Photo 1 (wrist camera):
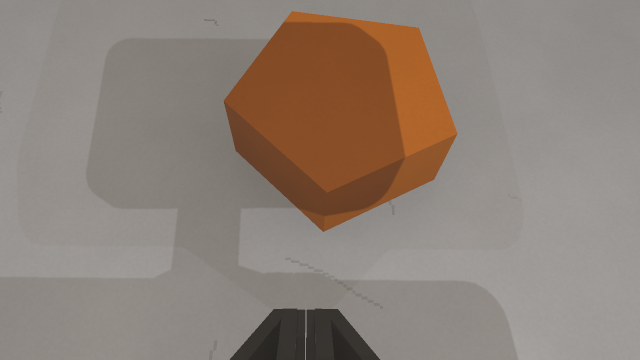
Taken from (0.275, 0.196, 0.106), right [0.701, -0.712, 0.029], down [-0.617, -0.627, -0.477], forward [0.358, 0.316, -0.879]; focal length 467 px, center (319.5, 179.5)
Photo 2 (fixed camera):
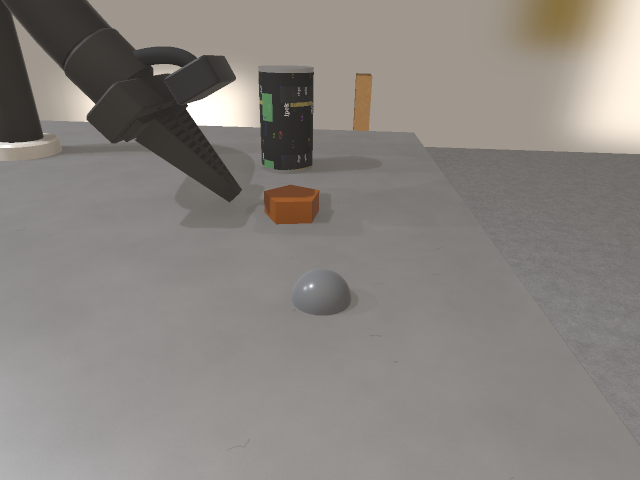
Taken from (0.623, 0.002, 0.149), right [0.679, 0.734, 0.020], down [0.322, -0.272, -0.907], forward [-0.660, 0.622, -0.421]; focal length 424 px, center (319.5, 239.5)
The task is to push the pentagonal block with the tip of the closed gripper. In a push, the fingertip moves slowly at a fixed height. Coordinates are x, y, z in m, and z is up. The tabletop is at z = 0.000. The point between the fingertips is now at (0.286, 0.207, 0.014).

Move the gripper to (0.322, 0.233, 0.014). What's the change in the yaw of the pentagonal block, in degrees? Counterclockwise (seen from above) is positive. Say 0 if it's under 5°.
0

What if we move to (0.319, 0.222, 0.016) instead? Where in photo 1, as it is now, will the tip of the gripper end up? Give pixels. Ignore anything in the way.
(360, 179)

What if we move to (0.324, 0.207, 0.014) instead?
(430, 211)

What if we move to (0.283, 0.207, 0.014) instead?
(294, 352)

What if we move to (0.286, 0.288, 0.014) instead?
(70, 95)

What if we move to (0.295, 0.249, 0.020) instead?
(197, 159)

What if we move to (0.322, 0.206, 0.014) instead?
(427, 221)
